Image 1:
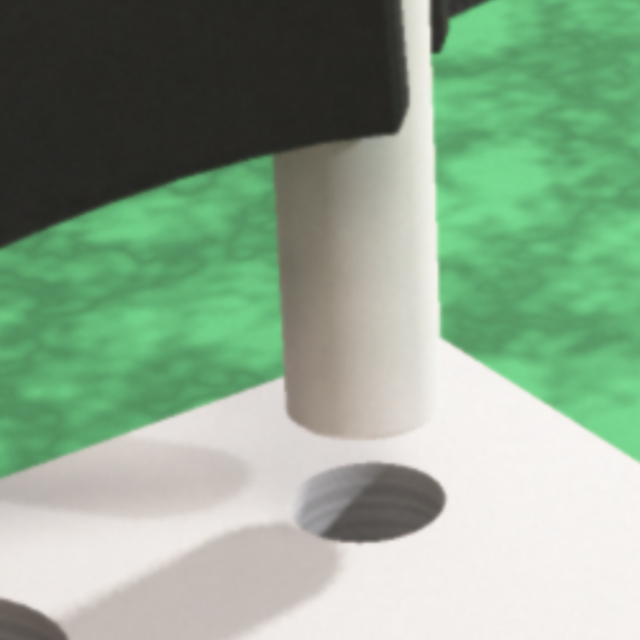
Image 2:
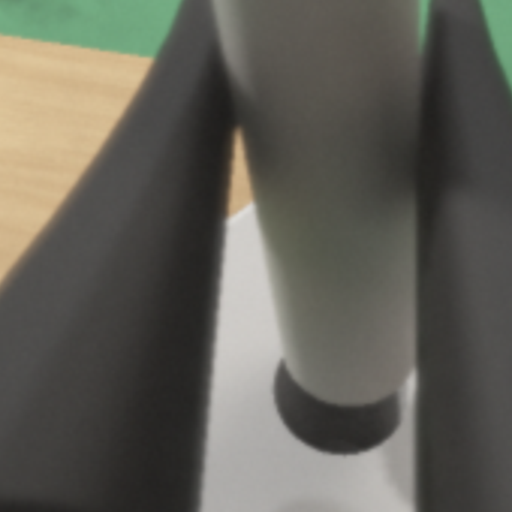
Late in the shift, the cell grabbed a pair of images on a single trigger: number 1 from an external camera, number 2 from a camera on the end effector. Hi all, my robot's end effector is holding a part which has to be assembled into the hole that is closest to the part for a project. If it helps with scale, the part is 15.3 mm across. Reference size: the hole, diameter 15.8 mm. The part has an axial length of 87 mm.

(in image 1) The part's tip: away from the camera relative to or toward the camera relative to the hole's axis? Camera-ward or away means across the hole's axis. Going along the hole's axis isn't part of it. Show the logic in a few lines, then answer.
Image 1: bottom at (364, 412), hole at (367, 502)
Image 2: bottom at (351, 342), hole at (340, 388)
Let g be the gap along the axis, d the offset away from image 1's camera, and s the offset to the right in image 1
s ≈ 0.3 mm
In image 1 it looks 8.7 mm out along the axis: 0.86 g + 0.51 d = 8.7
In image 2 it looks 0.6 mm across the axis (right is positive): -0.95 d - 0.32 s = 0.6
Solving: g = 10.6 mm, d = -0.7 mm
=> toward
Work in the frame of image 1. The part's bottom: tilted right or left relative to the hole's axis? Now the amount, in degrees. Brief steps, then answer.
Bottom at (364, 412)
20 mm back along its center line: (356, 219)
If it were straight, that would be at (351, 228)
The difference has a component of 4.8 px right
At about 10.49 px/mm, that's 4.8 / 10.49 = 0.5 mm
Its tail end leans asin(0.5 / 20) = 1° that way, so its bottom points left
=> left, 1°
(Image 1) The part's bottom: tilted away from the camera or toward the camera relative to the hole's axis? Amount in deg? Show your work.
If it were straight, the part would be seen about 61° from end-on
It's seen about 67° from end-on
Its tail end leans 67 - 61 = 6° away from the camera, so its bottom points toward the camera
=> toward, 6°
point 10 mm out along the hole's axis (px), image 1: (361, 413)
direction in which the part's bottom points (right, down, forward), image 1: [0.04, 0.94, 0.34]
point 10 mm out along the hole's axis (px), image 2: (345, 347)
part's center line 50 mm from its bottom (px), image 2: (320, 31)
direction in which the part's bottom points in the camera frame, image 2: [0.08, 0.68, 0.73]
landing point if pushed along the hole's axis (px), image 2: (346, 385)
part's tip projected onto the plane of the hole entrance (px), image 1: (370, 505)
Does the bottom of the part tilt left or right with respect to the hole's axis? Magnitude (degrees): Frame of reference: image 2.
right, 6°
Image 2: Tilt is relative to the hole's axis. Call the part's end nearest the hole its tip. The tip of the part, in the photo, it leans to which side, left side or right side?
right
